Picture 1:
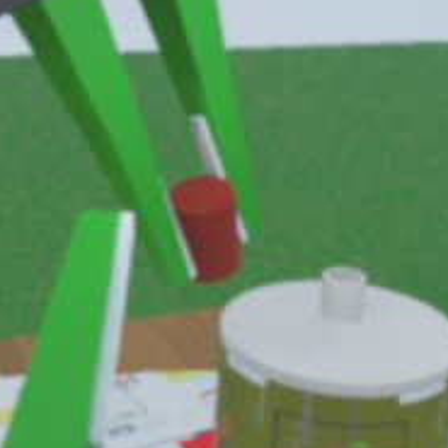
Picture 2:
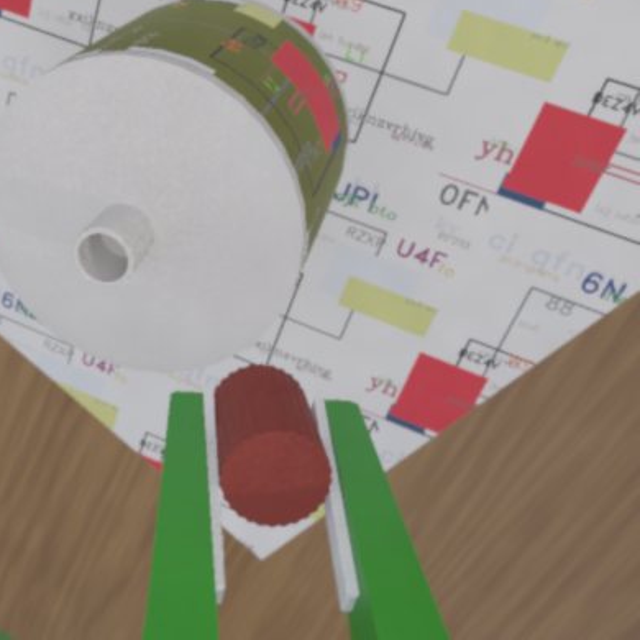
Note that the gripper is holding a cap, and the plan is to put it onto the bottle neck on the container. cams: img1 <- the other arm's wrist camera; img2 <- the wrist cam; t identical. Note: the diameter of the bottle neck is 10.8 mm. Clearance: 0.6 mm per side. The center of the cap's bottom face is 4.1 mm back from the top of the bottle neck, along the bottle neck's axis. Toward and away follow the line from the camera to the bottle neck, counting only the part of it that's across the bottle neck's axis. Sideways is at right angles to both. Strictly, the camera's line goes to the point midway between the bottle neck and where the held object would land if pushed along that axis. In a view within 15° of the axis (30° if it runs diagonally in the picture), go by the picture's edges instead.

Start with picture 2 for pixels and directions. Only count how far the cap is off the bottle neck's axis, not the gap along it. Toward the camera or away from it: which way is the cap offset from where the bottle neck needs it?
Away

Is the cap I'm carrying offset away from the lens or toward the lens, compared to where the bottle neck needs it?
It's offset away from the lens.

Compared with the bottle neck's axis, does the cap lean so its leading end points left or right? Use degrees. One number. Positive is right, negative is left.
-14

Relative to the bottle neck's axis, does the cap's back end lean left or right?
right

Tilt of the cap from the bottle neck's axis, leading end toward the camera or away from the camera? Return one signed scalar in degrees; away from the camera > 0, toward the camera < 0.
15

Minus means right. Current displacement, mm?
-33.7 mm

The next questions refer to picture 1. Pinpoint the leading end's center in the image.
(209, 262)

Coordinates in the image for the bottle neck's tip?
(344, 275)

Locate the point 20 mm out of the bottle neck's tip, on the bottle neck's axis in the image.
(350, 198)

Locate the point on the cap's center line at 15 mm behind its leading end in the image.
(203, 213)

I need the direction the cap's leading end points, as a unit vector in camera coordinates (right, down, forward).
[0.09, 0.87, 0.49]

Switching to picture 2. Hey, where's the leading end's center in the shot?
(257, 407)

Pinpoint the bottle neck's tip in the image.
(102, 258)

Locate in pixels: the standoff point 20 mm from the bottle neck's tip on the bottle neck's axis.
(52, 316)

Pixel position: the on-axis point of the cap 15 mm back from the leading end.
(270, 458)

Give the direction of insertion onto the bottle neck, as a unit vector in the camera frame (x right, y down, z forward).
[0.35, -0.41, 0.84]

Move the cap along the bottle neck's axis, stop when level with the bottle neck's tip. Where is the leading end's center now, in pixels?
(263, 393)

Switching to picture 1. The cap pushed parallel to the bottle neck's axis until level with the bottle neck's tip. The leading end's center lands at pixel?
(208, 278)
